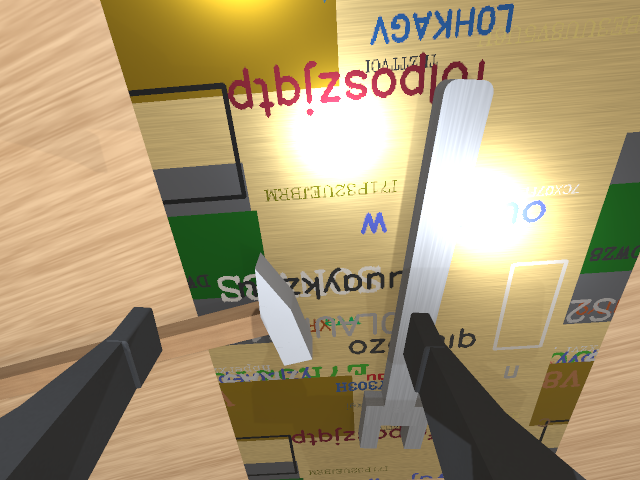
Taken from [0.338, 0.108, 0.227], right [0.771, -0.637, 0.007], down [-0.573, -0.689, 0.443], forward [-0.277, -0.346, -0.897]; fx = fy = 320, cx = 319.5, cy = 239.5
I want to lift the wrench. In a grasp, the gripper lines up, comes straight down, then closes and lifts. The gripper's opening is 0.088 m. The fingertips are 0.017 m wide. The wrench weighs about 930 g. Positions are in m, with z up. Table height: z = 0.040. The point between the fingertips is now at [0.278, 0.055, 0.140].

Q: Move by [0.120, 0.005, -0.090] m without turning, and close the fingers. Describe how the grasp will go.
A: It swings in the fingers, since they grip too far from its center of mass.
